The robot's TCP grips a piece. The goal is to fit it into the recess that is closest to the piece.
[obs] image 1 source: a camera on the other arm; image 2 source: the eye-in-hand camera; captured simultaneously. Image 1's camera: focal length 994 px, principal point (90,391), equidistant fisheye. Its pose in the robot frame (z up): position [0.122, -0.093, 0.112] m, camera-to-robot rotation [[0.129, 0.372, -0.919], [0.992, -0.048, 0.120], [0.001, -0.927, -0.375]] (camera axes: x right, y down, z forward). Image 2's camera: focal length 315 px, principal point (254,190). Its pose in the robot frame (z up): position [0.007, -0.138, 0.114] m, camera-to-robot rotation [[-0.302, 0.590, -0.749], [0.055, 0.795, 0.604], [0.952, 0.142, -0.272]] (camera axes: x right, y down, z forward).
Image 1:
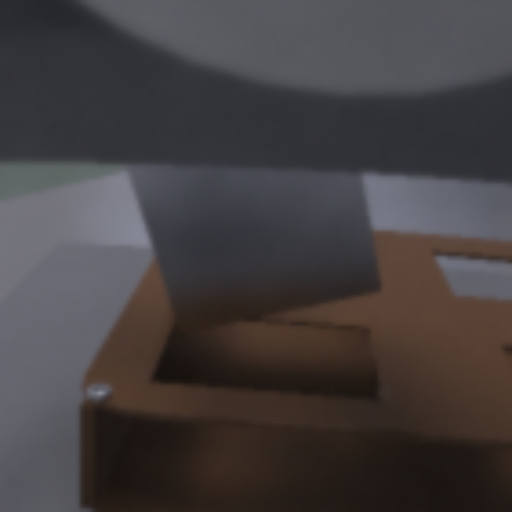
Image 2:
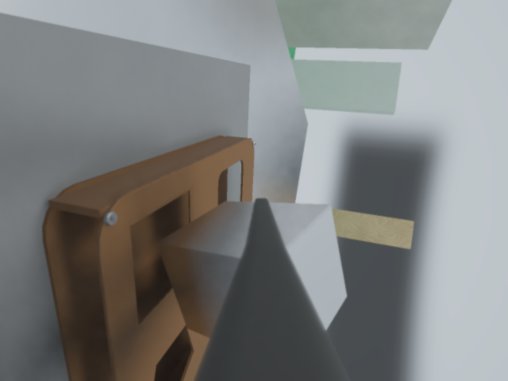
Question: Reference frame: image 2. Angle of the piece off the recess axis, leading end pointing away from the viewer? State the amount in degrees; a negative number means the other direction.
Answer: 24
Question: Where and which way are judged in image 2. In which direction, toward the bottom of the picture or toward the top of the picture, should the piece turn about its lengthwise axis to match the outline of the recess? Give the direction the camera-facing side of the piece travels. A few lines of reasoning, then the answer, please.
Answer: Across its leading end, its midline runs from (193,221) to (217,296)
Matched to the recess, that would run from (197,219) to (214,299)
So it's rolled about 6° toward the bottom of the picture
Answer: Up
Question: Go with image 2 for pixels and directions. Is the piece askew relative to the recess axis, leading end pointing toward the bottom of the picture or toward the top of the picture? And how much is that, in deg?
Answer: 1° down
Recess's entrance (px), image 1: (270,348)
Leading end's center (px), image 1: (271,258)
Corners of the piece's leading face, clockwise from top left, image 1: (180,231), (346,194), (378,292), (184,333)
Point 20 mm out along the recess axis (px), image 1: (275,259)
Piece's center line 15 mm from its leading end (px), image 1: (256,198)
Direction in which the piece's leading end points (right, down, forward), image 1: [0.30, 0.74, 0.60]
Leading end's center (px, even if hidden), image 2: (206,260)
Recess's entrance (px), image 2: (168,251)
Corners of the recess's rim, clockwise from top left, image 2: (131,226), (191,190), (192,269), (140,325)
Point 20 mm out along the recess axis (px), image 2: (206,260)
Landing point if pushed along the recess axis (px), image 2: (166,251)
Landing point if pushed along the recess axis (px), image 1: (266,350)
